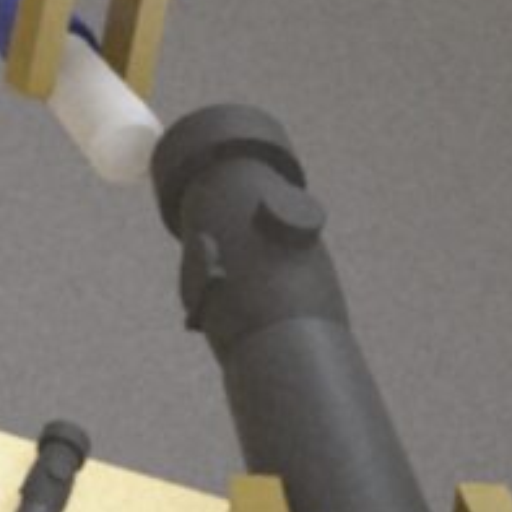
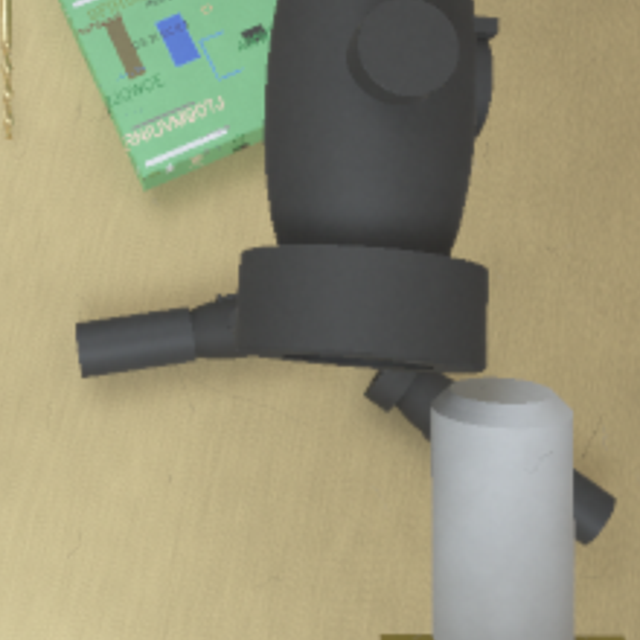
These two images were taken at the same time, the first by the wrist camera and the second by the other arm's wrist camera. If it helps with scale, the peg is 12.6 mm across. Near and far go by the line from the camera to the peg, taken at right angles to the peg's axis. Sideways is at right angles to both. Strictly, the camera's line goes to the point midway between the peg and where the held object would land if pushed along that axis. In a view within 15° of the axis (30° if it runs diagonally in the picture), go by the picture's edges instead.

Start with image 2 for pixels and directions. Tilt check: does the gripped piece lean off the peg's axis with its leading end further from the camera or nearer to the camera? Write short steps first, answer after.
If it were straight, the gripped piece would be seen about 76° from end-on
It's seen about 93° from end-on
Its tail end leans 93 - 76 = 17° further from the camera, so its leading end points nearer to the camera
Answer: nearer
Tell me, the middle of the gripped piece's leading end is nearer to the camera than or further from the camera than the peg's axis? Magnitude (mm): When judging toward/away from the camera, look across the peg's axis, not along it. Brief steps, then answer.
Image 2: leading end at [357, 362], peg at [500, 390]
Image 1: leading end at [220, 160], peg at [132, 151]
Let g be the gap along the axis, d the offset away from image 2's camera, and s the offset to the right in image 2
s ≈ -12.7 mm
In image 2 it looks 1.7 mm out along the axis: 0.97 g + 0.25 d + 0.01 s = 1.7
In image 1 it looks 9.7 mm across the axis (right is positive): -0.91 d - 0.41 s = 9.7
Solving: g = 3.2 mm, d = -4.9 mm
Answer: nearer, 4.9 mm
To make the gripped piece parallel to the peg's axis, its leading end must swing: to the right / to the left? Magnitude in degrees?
right, 2 degrees
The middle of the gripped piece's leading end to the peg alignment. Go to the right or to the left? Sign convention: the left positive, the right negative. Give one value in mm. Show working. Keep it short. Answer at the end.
Leading end at [357, 362], peg at [500, 390]
Gap along the axis ≈ 3.2 mm
Pushed straight on, it lands at [357, 397]
Its miss has a component of 143.3 px to the left
Scale that way ≈ 11.28 px/mm
Offset = 143.3 / 11.28 = 12.7 mm
Answer: -12.7
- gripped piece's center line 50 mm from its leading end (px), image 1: [311, 424]
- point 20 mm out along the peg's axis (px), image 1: [179, 208]
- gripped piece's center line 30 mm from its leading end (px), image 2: [372, 43]
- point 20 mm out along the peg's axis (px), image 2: [499, 172]
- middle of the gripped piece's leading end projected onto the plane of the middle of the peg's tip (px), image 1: [211, 152]
